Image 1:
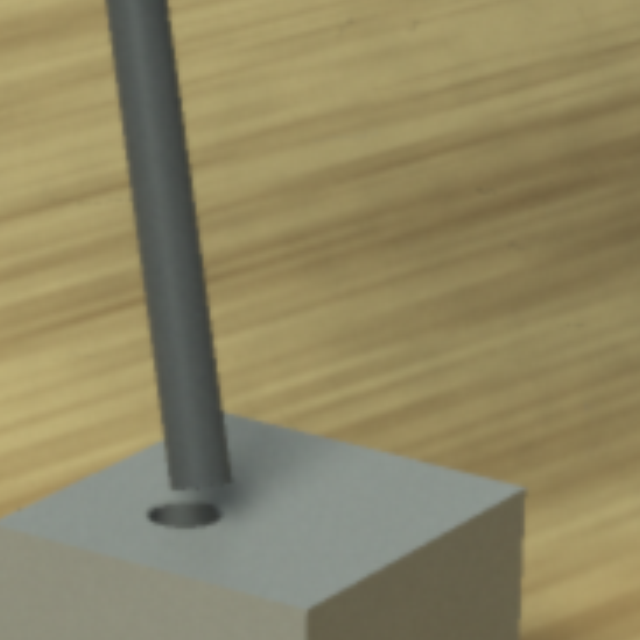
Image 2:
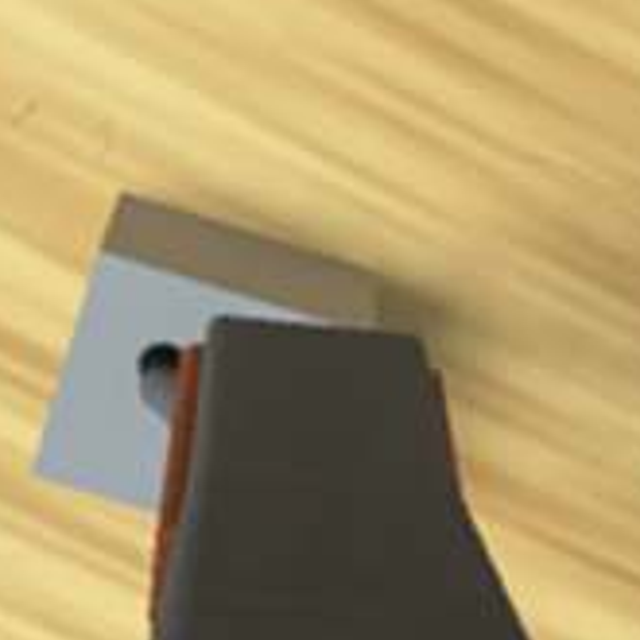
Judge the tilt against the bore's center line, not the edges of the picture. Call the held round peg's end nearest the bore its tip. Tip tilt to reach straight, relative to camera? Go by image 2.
18° toward the camera.
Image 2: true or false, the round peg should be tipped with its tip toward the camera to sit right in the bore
true
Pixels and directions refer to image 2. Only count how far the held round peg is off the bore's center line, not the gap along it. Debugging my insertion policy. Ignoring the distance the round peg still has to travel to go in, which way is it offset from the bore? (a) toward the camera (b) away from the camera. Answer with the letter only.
b
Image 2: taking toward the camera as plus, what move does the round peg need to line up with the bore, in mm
+1.3 mm
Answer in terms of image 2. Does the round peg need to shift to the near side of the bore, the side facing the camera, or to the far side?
near
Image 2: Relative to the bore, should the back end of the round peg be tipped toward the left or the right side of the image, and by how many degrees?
Toward the left side, 14 degrees
